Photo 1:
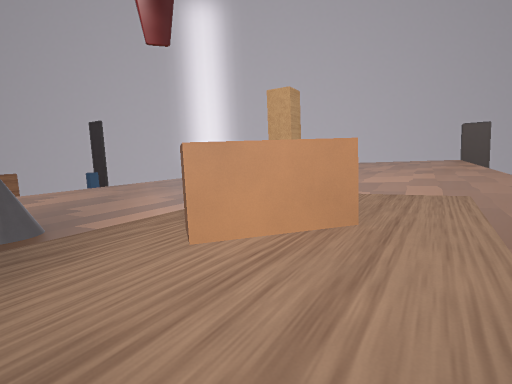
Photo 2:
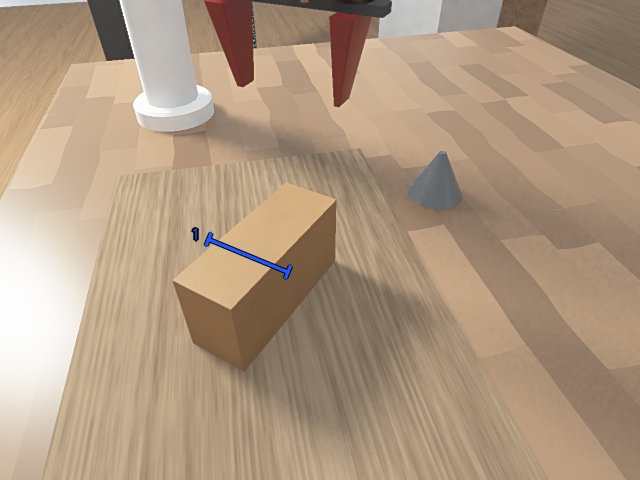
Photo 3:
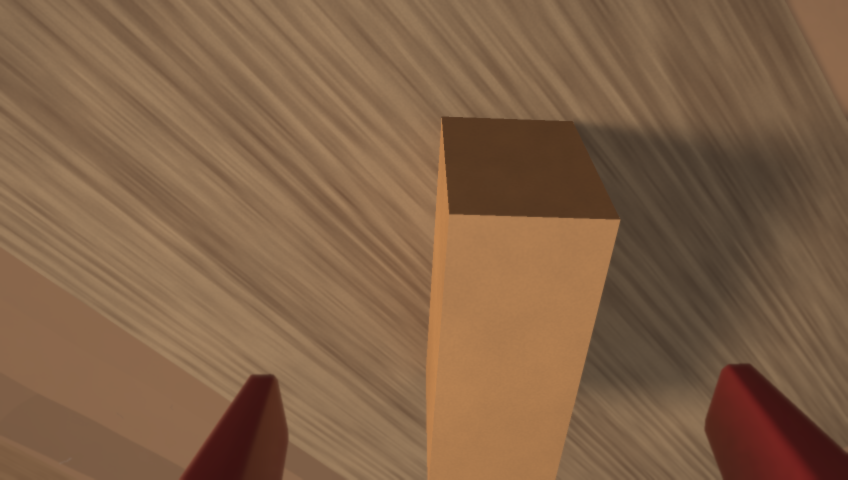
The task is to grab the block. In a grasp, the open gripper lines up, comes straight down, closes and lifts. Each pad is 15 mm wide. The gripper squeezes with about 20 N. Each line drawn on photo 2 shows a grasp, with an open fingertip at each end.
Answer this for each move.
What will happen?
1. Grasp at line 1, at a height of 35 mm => A finger hits the block on the way in.
